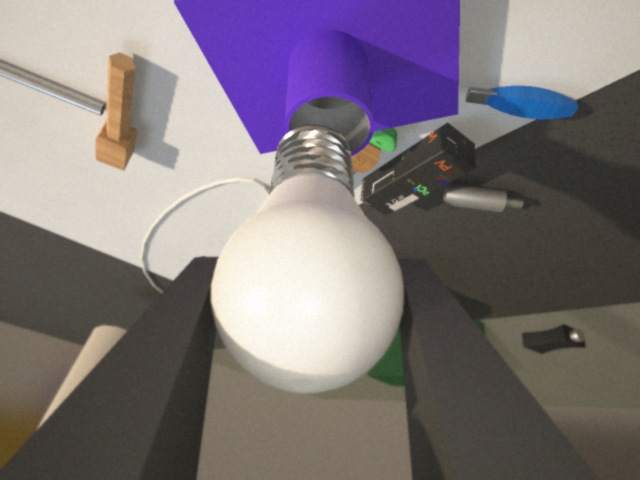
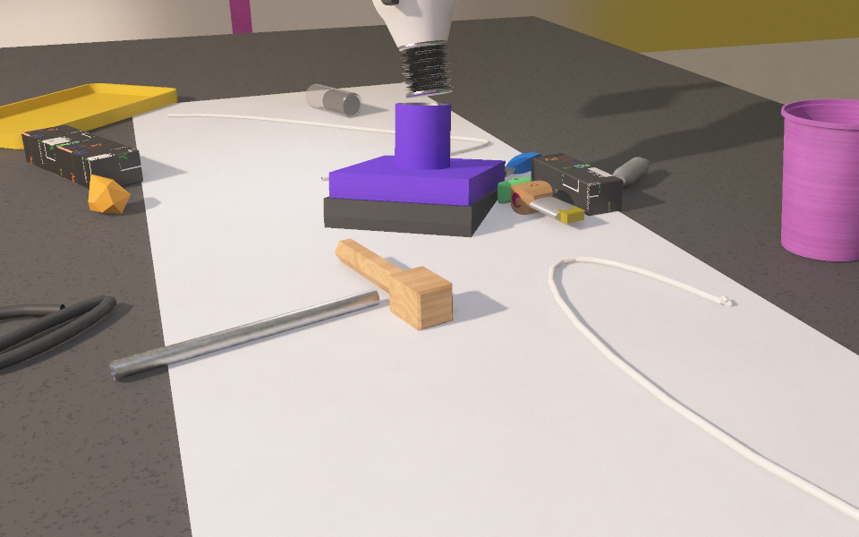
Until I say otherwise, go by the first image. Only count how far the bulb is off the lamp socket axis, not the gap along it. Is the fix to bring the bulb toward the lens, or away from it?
Toward the lens, 7 mm.
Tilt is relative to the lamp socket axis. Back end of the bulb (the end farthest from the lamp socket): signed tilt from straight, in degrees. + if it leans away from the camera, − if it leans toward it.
-9°
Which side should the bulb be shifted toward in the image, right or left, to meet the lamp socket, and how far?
Right, 5 mm
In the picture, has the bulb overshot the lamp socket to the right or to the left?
It has overshot to the left.
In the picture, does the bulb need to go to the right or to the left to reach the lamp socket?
It needs to go to the right.
